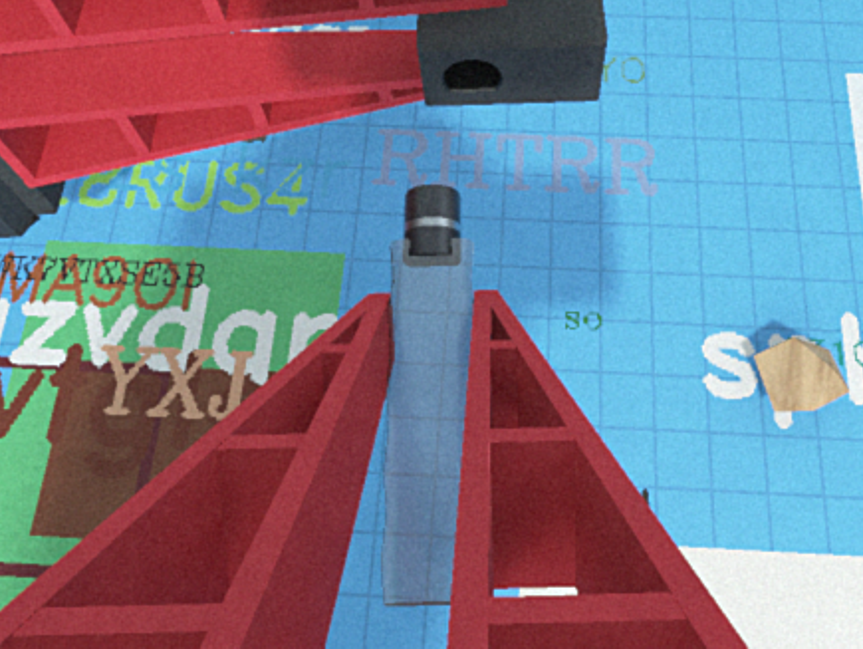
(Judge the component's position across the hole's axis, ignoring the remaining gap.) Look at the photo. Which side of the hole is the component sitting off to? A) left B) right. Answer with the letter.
A
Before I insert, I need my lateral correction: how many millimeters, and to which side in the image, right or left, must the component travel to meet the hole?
7.4 mm, right
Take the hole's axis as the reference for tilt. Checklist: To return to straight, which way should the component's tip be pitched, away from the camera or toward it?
The tip should be pitched 10° away from the camera.
